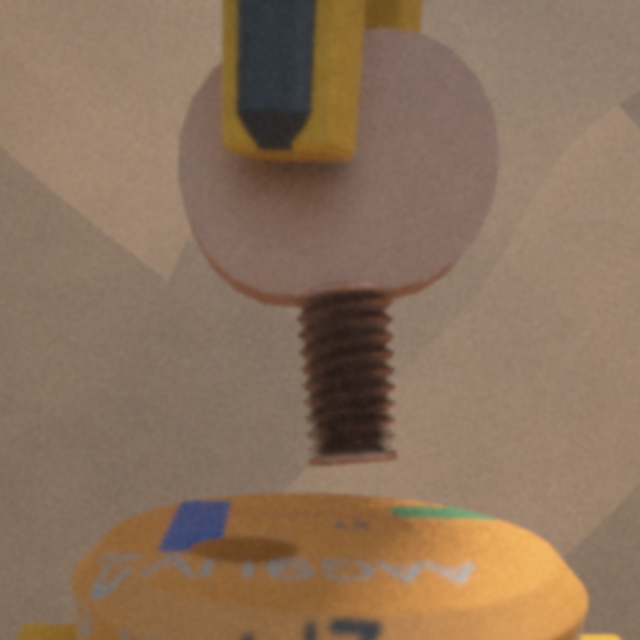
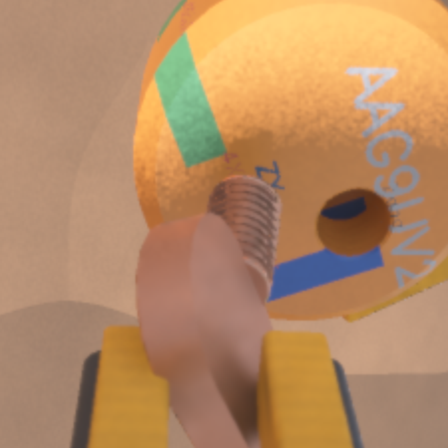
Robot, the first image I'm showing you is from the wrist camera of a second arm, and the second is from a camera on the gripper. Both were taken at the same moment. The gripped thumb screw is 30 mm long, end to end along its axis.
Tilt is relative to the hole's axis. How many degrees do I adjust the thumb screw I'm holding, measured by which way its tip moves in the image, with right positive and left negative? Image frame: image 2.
-10.8°
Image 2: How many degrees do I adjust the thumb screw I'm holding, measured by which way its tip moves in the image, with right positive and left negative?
-10.8°
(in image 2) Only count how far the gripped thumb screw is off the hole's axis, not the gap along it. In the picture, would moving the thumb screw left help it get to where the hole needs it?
No
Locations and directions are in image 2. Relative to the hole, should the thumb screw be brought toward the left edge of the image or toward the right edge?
It should be brought toward the right edge.
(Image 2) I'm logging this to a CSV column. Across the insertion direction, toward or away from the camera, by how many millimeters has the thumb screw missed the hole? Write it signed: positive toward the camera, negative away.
8
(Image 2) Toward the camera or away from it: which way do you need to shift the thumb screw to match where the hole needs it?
Away
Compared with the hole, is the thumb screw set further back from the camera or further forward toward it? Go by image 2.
Further forward
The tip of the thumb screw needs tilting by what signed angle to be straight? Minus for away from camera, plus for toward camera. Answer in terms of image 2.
-6.9°
